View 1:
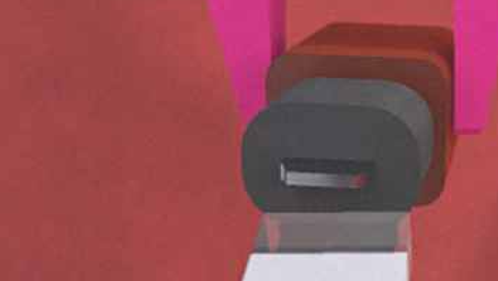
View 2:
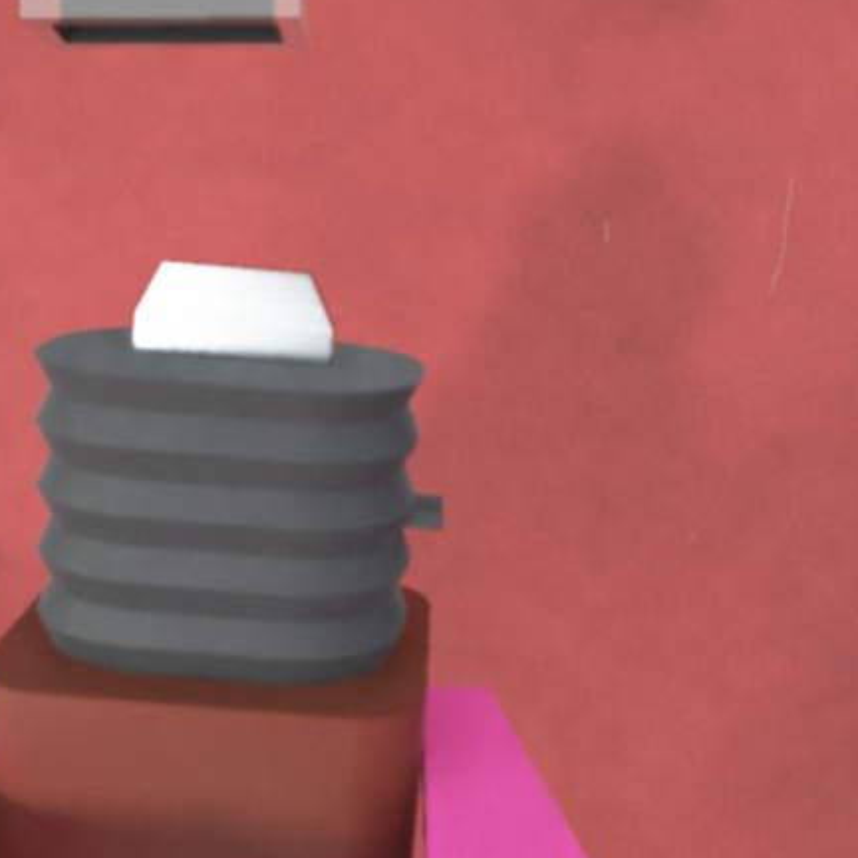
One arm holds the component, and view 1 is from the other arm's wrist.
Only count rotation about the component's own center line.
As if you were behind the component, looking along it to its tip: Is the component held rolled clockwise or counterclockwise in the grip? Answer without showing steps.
Counterclockwise
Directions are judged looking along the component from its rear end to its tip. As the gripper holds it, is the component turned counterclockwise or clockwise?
Counterclockwise
